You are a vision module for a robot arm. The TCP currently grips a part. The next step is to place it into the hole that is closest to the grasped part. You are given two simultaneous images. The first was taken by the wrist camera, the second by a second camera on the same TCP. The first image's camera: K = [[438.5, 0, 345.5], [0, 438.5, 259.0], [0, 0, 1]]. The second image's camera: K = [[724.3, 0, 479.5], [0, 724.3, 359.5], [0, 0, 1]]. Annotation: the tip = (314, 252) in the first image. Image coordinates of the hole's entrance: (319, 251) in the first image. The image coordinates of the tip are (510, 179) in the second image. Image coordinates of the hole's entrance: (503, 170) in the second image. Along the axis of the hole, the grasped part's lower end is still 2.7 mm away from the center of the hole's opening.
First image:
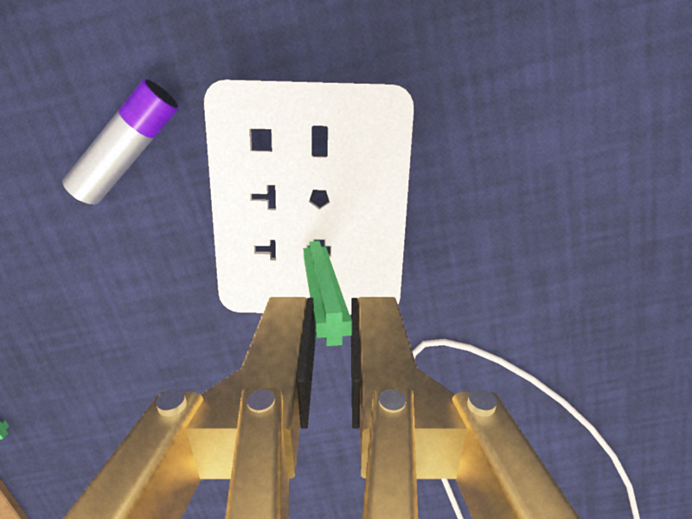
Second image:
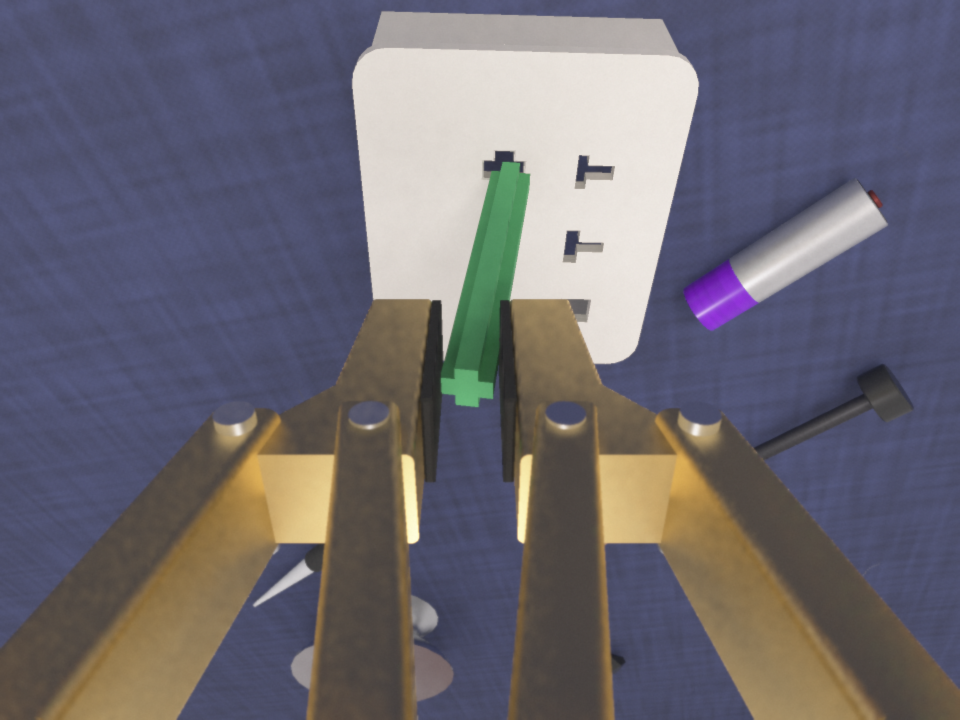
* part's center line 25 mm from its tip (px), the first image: (320, 276)
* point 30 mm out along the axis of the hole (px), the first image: (313, 283)
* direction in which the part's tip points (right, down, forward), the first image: [-0.14, -0.31, 0.94]
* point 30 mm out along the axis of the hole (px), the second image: (507, 254)
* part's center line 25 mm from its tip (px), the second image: (495, 251)
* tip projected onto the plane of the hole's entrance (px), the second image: (510, 173)
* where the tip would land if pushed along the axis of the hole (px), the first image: (315, 249)
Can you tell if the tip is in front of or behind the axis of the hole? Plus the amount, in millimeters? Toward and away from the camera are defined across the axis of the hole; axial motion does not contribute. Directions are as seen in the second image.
0.7 mm behind
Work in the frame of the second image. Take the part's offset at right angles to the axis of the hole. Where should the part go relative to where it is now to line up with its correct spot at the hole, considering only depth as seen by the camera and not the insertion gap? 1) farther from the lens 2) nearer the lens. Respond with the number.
2
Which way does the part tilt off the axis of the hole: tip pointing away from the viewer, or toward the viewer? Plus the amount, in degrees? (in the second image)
1° toward
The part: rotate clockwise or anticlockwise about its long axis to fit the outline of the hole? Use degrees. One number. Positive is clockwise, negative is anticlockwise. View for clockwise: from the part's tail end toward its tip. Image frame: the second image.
1
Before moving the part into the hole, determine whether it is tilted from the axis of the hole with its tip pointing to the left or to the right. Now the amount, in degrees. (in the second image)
8° right
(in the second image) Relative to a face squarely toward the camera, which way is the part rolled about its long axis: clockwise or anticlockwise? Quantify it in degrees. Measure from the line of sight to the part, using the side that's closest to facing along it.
9° anticlockwise
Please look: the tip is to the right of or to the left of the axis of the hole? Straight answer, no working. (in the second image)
right
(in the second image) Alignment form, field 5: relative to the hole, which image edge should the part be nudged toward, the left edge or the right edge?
Left edge
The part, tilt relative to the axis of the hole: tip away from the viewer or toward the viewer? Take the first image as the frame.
away
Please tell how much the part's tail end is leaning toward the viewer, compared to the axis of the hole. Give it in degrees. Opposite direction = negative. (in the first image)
3
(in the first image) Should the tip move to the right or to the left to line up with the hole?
right
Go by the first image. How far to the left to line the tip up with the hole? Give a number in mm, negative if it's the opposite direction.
-1.5
